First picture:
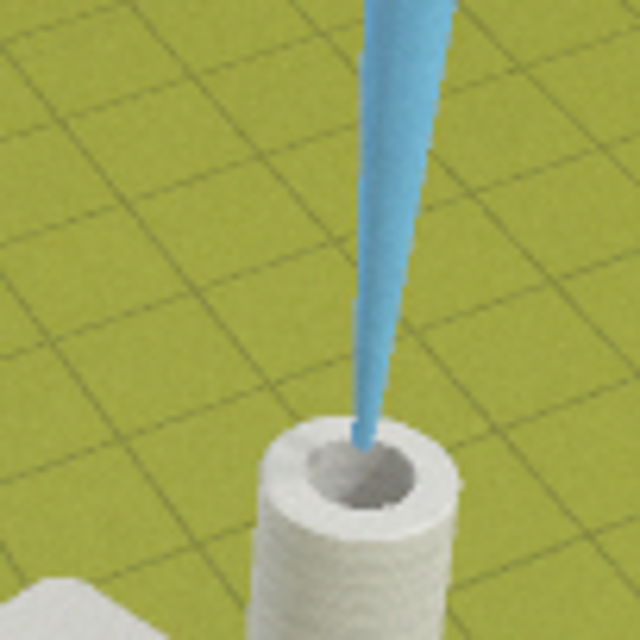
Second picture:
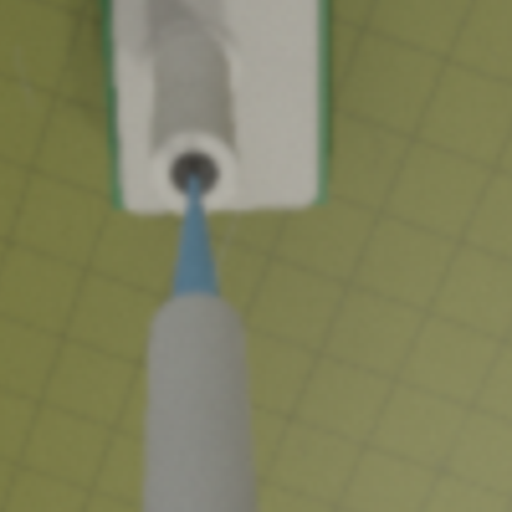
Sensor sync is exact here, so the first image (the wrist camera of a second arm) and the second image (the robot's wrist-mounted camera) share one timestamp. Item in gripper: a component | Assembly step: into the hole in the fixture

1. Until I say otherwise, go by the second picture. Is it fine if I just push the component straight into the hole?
Yes. It's lined up and straight, so slide it straight in.
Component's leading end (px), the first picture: (363, 443)
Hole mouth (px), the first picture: (360, 473)
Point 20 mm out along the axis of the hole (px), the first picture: (382, 256)
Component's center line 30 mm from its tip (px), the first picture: (398, 105)
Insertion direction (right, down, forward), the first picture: [-0.04, 0.83, 0.56]
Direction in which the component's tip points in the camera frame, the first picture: [-0.04, 0.83, 0.56]
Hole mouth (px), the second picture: (194, 174)
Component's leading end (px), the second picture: (194, 180)
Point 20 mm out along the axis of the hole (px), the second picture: (195, 222)
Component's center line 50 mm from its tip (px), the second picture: (196, 320)
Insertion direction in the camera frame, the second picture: [-0.03, -0.42, 0.91]
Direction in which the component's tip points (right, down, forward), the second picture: [-0.02, -0.42, 0.91]
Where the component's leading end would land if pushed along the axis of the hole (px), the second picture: (193, 174)
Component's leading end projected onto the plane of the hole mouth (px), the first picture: (359, 473)
